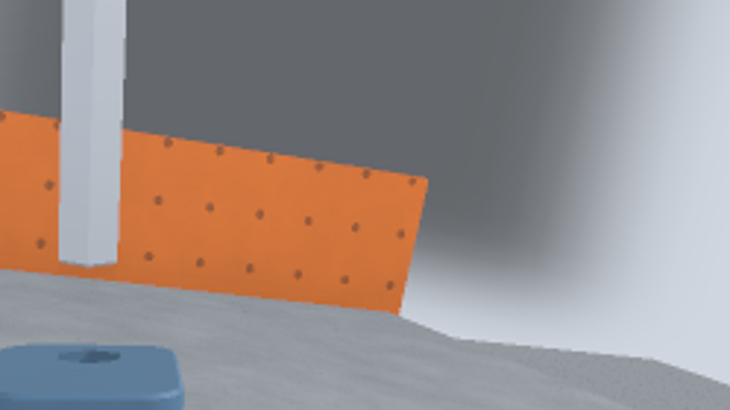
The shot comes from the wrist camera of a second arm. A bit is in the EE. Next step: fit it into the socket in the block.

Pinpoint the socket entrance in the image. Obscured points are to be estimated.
(88, 356)
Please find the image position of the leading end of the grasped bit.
(87, 259)
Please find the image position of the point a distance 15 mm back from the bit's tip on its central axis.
(91, 119)
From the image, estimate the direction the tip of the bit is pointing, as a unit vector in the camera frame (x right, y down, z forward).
[-0.04, 0.93, 0.36]
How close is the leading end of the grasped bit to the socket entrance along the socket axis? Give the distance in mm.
11 mm
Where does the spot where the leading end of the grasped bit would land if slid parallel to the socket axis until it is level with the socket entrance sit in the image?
(87, 360)
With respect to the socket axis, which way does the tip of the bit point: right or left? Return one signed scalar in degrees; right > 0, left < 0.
-1
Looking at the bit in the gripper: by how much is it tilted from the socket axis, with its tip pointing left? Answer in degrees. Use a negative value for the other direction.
1
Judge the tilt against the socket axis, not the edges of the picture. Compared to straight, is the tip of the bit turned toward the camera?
No
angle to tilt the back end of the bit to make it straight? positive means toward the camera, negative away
-9°
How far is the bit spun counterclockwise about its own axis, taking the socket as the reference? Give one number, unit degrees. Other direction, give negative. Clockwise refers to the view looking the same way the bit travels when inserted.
1
